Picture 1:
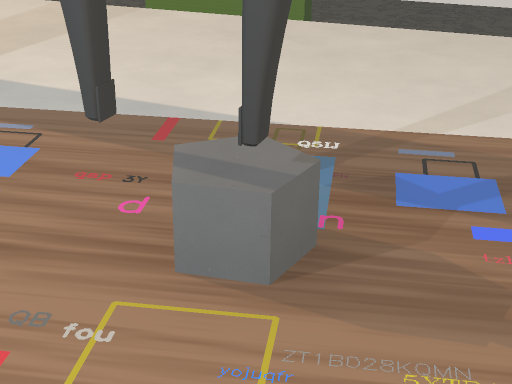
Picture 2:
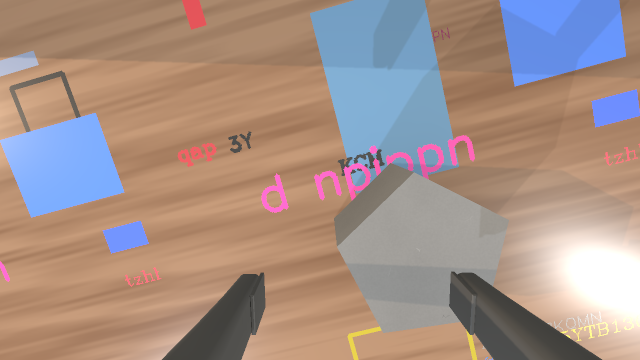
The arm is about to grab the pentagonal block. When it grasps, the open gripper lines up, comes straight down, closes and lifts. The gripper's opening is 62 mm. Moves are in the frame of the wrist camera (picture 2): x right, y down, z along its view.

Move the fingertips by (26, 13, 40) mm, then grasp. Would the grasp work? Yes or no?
Yes

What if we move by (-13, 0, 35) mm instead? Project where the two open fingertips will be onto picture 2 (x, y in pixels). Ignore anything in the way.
(250, 262) and (388, 261)

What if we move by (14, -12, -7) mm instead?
(304, 258) and (502, 257)
